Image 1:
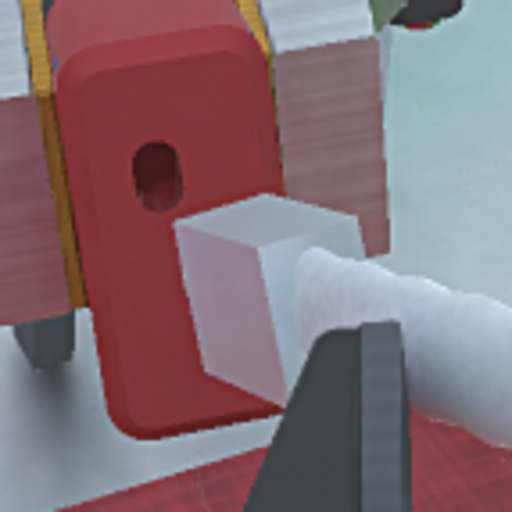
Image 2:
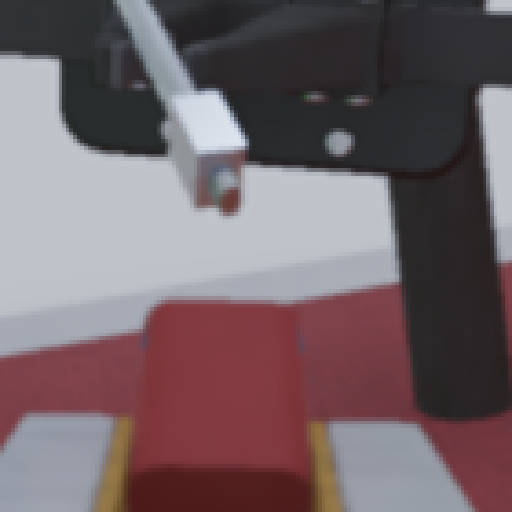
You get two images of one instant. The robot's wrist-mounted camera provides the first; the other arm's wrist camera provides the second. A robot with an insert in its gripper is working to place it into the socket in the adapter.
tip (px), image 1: [204, 270]
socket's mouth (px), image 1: [157, 176]
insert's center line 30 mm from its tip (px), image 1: [440, 353]
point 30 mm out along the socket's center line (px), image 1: [198, 307]
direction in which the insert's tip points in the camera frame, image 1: [-0.48, 0.00, 0.88]
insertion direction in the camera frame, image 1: [-0.20, -0.16, 0.97]
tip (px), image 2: [231, 201]
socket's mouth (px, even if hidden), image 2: [236, 371]
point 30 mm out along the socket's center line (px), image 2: [237, 212]
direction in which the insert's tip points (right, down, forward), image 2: [0.28, 0.58, -0.77]
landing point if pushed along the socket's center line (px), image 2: [229, 355]
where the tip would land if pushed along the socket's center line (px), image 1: [163, 149]

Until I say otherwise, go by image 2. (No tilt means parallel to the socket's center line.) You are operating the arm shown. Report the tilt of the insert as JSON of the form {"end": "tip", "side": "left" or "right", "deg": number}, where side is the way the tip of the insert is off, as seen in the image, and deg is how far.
{"end": "tip", "side": "right", "deg": 18}

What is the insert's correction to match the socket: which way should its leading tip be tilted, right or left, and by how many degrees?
Left, 18 degrees

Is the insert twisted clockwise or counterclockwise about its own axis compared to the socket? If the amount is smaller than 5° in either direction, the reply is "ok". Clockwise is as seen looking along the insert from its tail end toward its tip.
ok

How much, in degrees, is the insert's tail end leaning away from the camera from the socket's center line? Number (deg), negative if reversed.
-6

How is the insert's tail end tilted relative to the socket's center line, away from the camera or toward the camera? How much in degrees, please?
toward, 6°

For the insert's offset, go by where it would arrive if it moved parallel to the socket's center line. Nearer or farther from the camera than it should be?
nearer

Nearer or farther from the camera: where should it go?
farther

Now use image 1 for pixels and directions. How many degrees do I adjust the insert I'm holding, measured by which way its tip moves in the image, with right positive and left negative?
19°

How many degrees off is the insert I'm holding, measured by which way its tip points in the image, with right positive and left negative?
-19°
